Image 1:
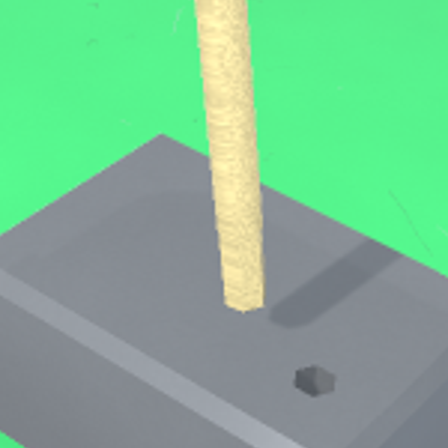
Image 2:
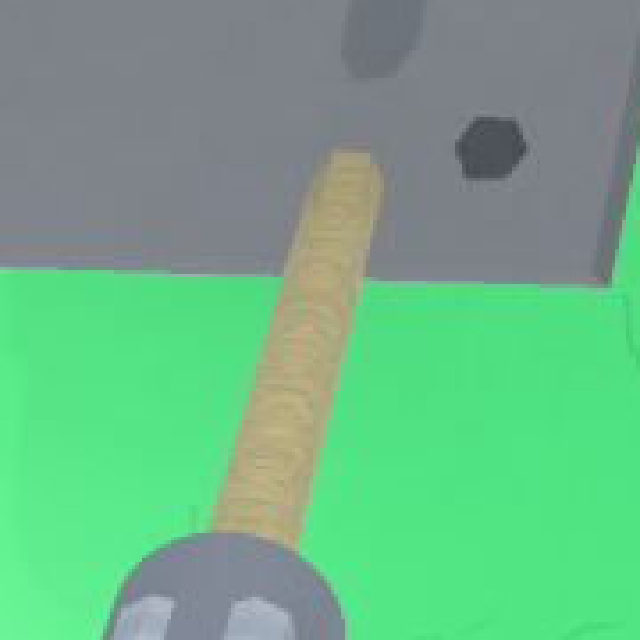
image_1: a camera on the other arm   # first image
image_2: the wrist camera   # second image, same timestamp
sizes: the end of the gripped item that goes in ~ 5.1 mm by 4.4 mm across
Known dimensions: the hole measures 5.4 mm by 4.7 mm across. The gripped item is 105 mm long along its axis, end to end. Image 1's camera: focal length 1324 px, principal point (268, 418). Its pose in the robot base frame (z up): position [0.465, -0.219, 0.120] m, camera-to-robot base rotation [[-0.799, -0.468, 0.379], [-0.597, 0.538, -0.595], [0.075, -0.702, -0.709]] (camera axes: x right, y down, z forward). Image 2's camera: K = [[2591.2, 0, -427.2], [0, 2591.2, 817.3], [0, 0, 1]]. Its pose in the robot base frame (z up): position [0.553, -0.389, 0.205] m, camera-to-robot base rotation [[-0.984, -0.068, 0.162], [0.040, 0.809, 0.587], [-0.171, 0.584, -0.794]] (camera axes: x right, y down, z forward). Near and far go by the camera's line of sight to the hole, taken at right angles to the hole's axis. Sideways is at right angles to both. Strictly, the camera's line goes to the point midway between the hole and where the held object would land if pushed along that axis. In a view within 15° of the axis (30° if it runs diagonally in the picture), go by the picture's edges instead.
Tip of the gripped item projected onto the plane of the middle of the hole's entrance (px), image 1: (242, 341)
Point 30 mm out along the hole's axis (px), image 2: (541, 326)
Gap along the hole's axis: 0.6 cm
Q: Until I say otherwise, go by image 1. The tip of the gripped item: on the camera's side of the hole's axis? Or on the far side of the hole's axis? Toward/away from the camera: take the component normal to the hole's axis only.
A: Far side
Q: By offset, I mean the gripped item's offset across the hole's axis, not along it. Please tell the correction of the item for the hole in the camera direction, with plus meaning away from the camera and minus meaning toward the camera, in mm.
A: -5 mm
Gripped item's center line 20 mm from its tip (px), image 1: (233, 144)
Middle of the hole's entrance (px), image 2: (490, 149)
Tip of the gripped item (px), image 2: (348, 179)
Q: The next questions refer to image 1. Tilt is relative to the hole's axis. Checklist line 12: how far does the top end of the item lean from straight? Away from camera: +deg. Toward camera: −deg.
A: 4.8°
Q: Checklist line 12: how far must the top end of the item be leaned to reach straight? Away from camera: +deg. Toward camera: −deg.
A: -4.8°
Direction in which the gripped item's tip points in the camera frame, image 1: [0.06, 0.77, 0.64]
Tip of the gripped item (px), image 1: (246, 301)
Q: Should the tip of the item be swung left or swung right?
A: It should be swung left.
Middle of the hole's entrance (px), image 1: (314, 380)
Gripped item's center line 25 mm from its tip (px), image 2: (308, 327)
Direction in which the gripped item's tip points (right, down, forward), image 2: [0.33, -0.57, 0.75]
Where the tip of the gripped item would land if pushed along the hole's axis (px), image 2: (343, 146)
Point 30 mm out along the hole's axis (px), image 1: (345, 162)
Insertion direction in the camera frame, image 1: [-0.07, 0.70, 0.71]
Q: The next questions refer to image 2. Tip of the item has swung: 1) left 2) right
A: 2
